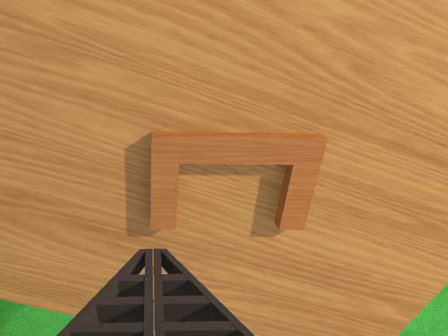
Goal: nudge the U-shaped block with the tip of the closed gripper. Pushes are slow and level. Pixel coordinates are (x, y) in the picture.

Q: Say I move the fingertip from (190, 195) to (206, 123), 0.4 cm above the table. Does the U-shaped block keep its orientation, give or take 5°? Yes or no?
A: No

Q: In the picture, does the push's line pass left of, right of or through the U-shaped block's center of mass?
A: Left of it

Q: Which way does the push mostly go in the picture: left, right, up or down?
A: up
